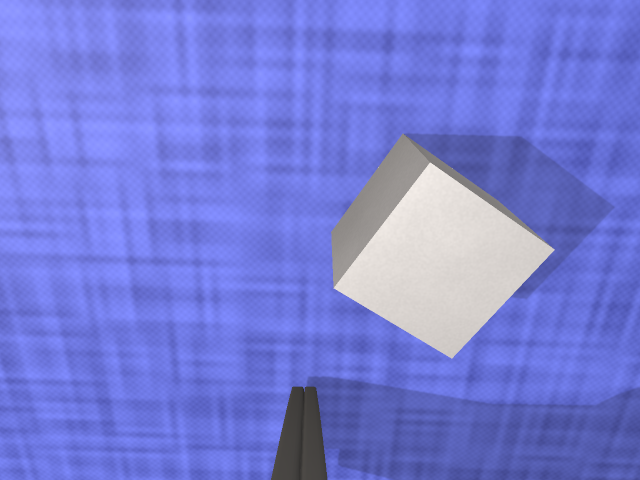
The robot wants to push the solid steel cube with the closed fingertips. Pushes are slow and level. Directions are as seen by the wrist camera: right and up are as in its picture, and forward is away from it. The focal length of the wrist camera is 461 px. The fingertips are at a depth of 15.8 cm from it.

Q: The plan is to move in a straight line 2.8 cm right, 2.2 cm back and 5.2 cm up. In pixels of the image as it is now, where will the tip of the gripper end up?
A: [396, 249]

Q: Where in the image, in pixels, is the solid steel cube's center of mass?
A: [425, 239]

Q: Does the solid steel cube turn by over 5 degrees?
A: No
